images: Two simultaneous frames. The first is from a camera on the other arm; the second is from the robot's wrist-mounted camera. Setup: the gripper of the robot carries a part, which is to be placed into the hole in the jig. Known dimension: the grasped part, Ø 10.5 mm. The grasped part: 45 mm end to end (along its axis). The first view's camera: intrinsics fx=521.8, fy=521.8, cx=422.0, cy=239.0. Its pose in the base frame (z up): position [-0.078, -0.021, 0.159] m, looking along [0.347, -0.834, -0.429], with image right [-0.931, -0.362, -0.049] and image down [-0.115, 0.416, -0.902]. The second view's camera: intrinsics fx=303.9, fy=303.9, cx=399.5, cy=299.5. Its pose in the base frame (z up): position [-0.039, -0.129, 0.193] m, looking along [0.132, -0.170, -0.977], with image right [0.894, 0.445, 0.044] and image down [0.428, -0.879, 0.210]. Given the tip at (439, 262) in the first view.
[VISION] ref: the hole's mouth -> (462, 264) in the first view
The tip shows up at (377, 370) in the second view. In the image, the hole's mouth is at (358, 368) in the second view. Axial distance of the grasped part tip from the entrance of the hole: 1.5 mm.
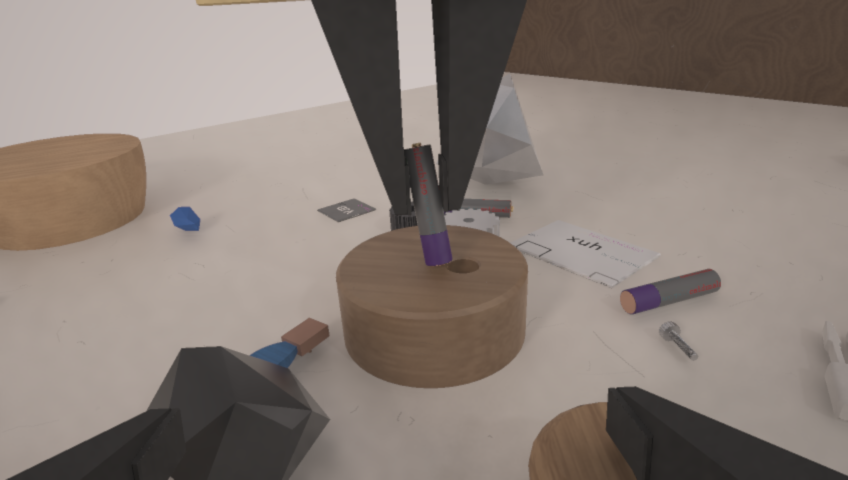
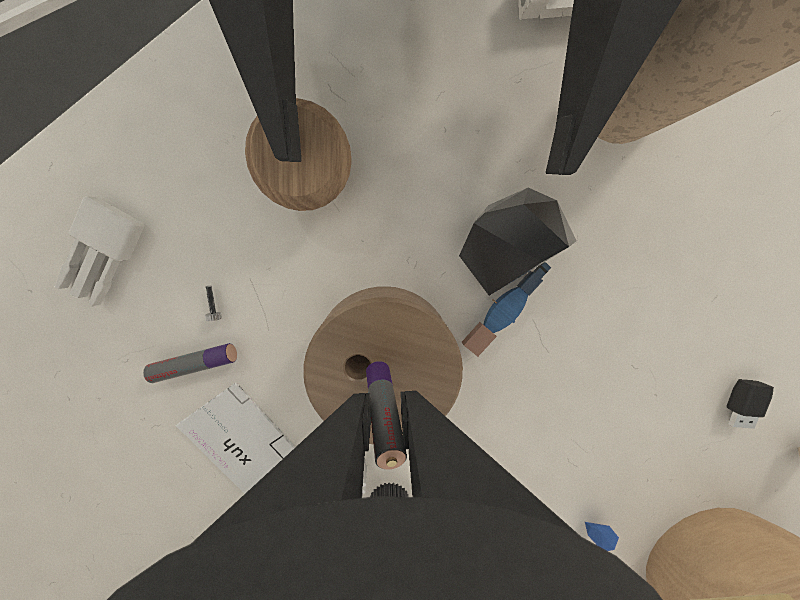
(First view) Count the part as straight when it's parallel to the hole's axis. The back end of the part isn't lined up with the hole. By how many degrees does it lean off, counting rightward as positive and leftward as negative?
-9°
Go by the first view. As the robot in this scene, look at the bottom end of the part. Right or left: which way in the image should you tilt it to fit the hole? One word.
left
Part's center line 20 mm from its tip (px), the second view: (382, 403)
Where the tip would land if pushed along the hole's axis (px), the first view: (439, 266)
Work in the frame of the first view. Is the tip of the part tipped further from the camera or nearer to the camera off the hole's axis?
Nearer
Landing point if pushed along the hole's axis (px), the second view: (377, 368)
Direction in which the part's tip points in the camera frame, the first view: [0.19, 0.97, 0.18]
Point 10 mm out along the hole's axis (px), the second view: (355, 378)
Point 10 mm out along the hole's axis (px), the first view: (462, 240)
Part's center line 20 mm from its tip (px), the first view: (429, 211)
